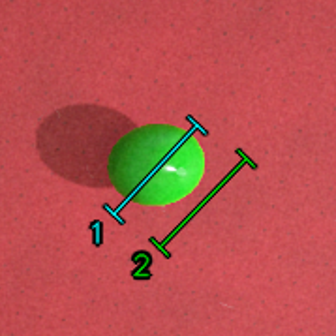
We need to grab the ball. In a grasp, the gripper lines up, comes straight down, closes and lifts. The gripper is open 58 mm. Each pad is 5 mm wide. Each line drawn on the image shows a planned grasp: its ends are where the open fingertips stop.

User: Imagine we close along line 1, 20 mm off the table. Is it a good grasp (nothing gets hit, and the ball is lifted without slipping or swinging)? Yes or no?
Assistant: Yes
